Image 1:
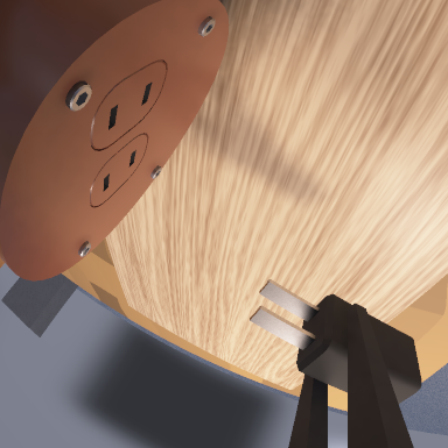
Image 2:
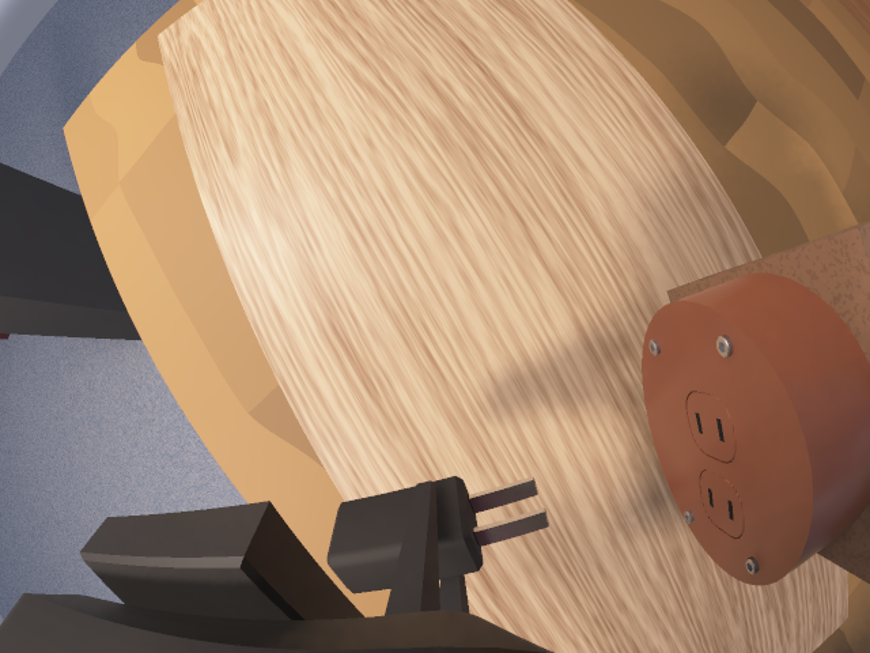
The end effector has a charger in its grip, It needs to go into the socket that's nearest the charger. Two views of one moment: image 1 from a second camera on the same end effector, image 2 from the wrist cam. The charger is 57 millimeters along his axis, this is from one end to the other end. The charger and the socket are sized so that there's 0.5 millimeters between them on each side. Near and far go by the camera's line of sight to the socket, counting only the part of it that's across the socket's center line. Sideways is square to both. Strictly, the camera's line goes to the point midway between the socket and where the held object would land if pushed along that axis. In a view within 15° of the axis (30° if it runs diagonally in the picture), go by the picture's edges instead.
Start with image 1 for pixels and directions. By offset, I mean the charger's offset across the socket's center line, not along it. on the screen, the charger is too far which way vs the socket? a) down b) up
a

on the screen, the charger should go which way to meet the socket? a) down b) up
b

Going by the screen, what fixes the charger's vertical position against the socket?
Bring it higher

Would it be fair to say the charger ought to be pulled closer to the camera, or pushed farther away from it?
pushed
